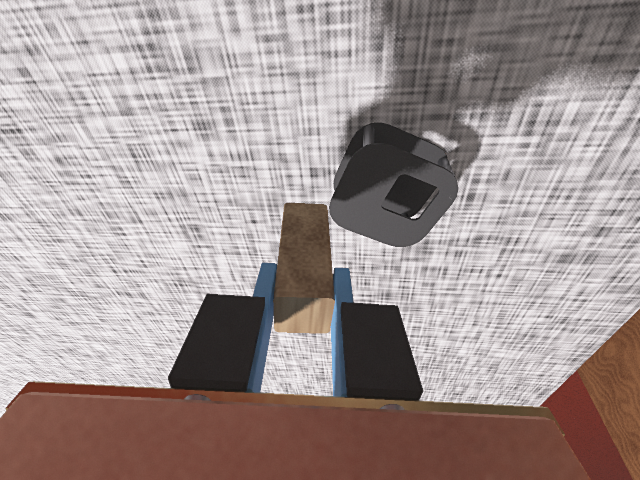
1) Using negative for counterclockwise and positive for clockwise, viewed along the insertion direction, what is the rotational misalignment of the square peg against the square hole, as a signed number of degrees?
-16°

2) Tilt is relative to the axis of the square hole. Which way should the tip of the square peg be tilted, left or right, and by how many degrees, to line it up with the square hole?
Right, 8 degrees

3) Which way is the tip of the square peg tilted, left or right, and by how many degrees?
Left, 8 degrees

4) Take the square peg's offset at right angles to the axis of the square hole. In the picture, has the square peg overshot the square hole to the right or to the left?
It has overshot to the left.

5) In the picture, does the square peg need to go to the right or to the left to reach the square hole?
It needs to go to the right.

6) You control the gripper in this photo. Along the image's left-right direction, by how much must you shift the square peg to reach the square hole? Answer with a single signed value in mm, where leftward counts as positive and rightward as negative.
-44.2 mm
